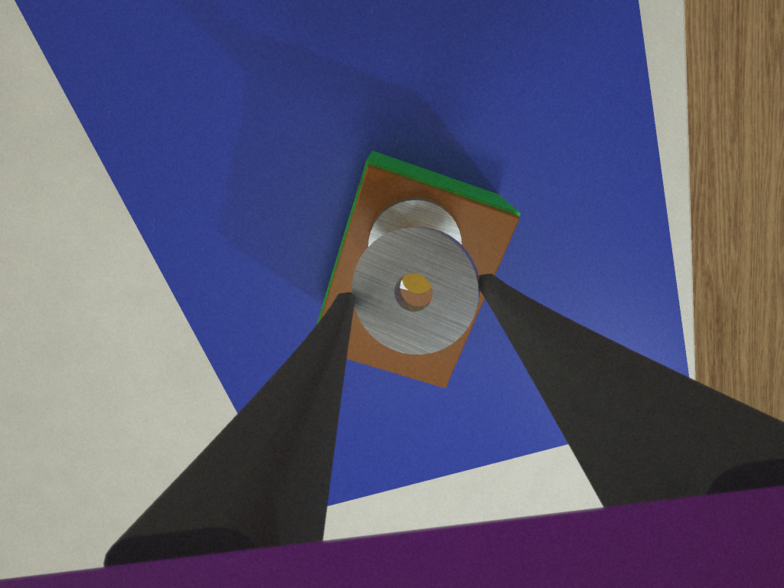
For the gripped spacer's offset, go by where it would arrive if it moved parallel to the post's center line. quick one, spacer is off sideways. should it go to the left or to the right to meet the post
to the right
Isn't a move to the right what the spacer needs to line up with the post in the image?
Yes
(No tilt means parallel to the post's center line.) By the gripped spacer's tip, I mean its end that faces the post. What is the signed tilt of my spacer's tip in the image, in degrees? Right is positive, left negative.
11°
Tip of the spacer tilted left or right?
Right
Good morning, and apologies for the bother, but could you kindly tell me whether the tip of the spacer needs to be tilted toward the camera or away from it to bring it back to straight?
Toward
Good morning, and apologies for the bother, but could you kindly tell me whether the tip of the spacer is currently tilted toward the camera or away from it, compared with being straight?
Away
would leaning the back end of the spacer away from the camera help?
yes
